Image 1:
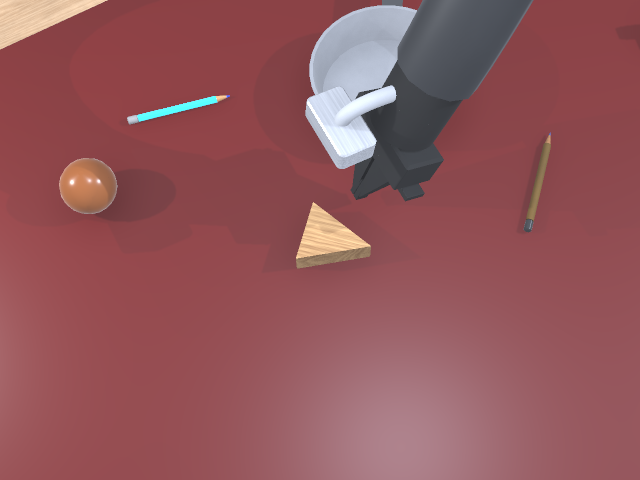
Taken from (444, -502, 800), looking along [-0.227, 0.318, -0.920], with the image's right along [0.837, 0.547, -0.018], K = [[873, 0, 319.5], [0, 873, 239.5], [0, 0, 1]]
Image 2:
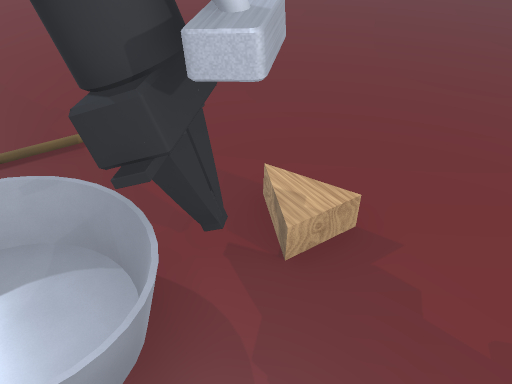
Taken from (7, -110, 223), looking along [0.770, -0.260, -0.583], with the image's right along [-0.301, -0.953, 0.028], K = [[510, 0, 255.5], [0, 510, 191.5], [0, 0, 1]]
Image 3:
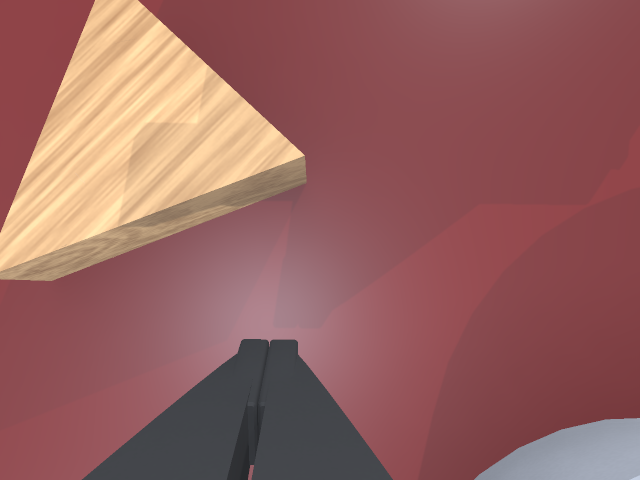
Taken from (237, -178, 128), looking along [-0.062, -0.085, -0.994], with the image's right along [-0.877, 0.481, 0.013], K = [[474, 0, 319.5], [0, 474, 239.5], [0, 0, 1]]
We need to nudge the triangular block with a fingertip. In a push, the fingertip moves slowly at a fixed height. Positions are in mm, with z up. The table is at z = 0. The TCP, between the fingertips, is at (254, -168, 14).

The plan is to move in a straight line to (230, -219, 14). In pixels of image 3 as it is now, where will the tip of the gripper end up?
(258, 130)

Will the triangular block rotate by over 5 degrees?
Yes

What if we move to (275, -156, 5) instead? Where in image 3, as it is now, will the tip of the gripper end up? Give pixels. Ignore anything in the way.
(223, 440)

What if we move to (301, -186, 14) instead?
(55, 391)

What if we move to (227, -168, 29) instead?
(382, 310)
